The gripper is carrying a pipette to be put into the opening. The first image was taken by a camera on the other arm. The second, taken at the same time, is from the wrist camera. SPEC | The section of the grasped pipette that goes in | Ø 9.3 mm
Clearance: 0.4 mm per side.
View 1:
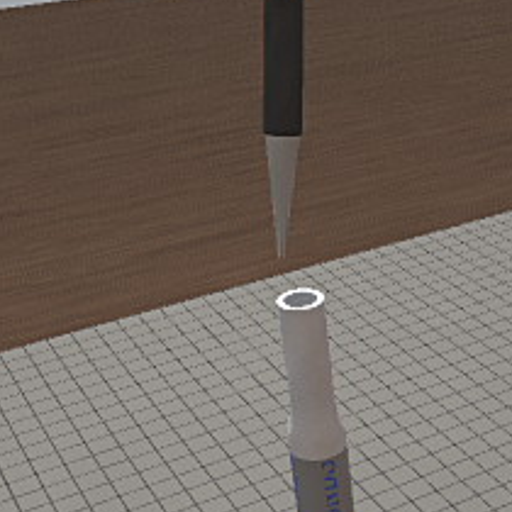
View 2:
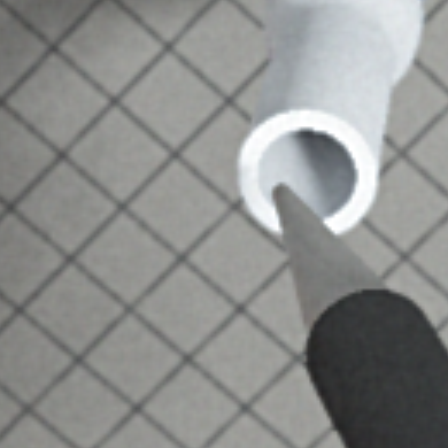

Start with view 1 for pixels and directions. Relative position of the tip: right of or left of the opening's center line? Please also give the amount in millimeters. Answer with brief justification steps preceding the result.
Tip at (281, 257), opening at (300, 299)
Gap along the axis ≈ 13.8 mm
Pushed straight in, it lands at (286, 300)
Its miss has a component of 13.5 px left
Scale that way ≈ 3.46 px/mm
Offset = 13.5 / 3.46 = 3.9 mm
Final answer: Left, 3.9 mm
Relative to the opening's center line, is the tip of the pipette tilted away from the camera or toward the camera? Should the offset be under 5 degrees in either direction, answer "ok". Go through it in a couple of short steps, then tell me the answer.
If it were straight, the pipette would be seen about 66° from end-on
It's seen about 82° from end-on
Its tail end leans 82 - 66 = 16° away from the camera, so its tip points toward the camera
Final answer: Toward
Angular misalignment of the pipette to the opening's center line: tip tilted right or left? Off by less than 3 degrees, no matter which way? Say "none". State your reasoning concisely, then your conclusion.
Tip at (281, 257)
50 mm back along its center line: (283, 75)
If it were straight, that would be at (258, 82)
The difference has a component of 25.0 px right
At about 3.77 px/mm, that's 25.0 / 3.77 = 6.6 mm
Its tail end leans asin(6.6 / 50) = 8° that way, so its tip points left
Final answer: Left
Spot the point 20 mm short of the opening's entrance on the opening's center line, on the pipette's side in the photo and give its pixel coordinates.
(292, 236)
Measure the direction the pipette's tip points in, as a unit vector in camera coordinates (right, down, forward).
[-0.06, 0.97, 0.25]
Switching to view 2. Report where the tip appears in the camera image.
(280, 192)
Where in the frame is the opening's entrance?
(307, 175)
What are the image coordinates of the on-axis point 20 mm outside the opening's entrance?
(288, 254)
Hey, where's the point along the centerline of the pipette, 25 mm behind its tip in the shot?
(341, 300)
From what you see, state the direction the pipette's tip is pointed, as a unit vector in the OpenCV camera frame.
[-0.30, -0.37, 0.88]
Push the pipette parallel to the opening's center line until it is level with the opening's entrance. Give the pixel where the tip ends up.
(294, 140)
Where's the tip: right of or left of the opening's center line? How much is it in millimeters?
Left, 2.1 mm
